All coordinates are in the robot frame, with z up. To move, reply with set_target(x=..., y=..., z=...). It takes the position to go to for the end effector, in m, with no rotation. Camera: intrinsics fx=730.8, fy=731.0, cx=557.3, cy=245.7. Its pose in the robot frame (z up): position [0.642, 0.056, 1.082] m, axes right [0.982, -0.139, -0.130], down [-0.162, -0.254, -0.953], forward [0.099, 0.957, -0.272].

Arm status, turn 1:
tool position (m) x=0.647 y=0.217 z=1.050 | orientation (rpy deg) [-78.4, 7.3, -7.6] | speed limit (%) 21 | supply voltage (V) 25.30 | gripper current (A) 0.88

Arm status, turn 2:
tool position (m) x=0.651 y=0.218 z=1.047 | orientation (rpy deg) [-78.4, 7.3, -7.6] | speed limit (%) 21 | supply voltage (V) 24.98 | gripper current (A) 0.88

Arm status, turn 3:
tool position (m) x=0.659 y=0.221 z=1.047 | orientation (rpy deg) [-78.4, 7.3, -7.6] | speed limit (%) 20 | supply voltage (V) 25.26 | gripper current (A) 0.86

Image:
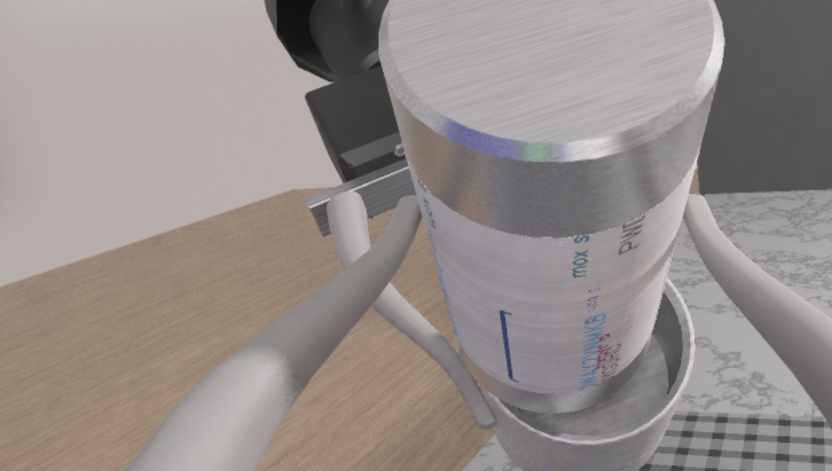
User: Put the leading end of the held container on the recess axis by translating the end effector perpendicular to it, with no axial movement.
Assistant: set_target(x=0.667, y=0.217, z=1.043)
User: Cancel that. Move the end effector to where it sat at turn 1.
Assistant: set_target(x=0.647, y=0.217, z=1.050)
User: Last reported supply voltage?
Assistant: 25.26 V
